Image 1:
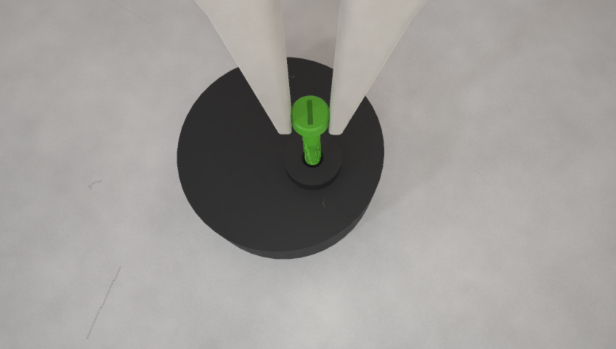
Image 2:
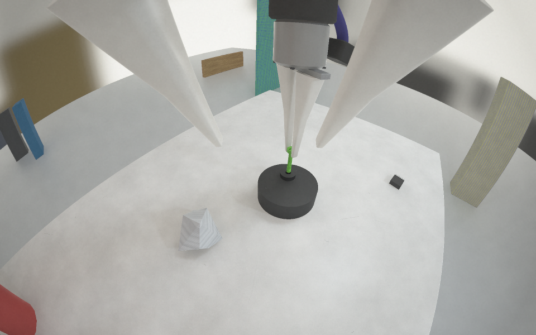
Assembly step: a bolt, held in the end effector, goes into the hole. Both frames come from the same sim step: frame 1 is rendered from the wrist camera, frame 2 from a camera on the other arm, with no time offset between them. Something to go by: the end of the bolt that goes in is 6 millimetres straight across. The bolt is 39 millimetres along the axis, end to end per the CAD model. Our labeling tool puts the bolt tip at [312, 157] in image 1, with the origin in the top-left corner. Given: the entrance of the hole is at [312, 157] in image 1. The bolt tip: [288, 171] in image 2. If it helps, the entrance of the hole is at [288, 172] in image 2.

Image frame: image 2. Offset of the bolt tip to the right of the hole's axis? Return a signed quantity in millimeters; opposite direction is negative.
0.5
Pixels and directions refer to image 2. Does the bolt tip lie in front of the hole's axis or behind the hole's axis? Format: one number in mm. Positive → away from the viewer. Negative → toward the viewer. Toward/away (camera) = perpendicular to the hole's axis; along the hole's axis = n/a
0.5
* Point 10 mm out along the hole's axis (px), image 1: [312, 147]
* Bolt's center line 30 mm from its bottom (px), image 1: [310, 124]
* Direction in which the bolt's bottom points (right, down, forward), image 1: [0.03, 0.30, 0.95]
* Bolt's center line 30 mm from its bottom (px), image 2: [290, 154]
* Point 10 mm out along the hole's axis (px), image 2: [288, 166]
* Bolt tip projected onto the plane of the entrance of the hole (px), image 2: [288, 172]
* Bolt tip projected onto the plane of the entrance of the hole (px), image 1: [312, 159]
